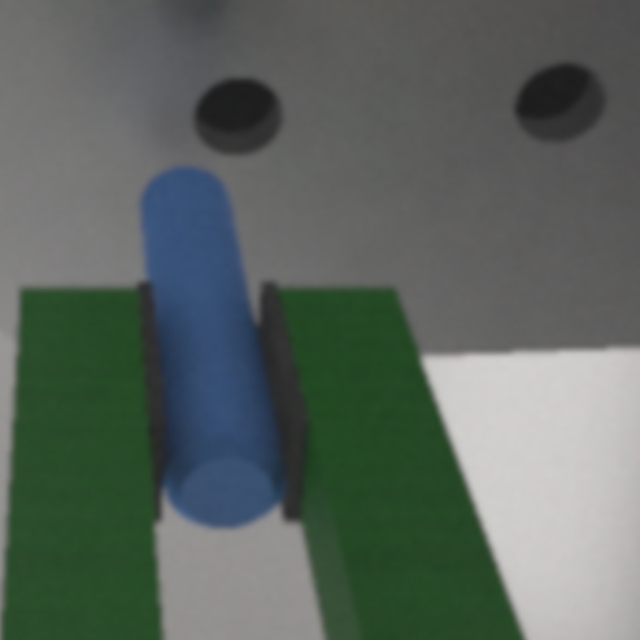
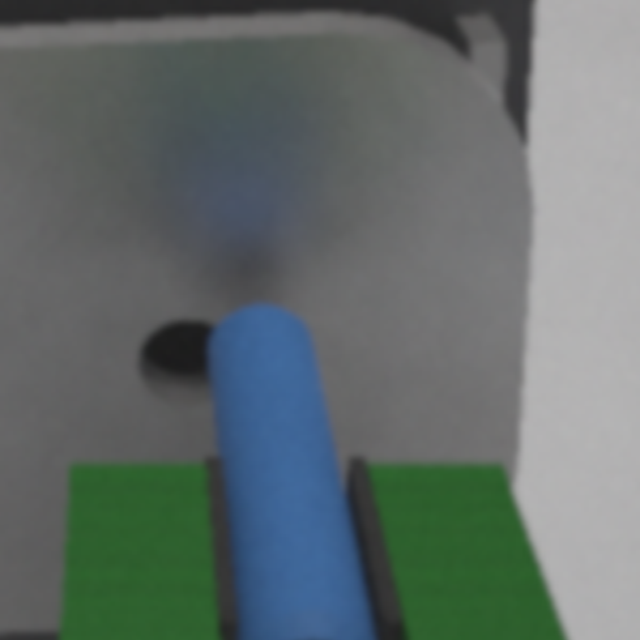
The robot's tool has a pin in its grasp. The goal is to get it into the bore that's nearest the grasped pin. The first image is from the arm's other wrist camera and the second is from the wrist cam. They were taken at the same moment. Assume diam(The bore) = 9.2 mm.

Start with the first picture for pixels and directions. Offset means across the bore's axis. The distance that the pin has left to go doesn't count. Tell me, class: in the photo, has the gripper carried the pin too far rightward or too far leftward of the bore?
It has carried it too far leftward.
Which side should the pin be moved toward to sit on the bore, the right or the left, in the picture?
right
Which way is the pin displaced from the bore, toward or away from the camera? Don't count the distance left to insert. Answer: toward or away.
away
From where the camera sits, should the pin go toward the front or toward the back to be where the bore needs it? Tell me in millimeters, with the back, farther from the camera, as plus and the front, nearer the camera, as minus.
-5 mm
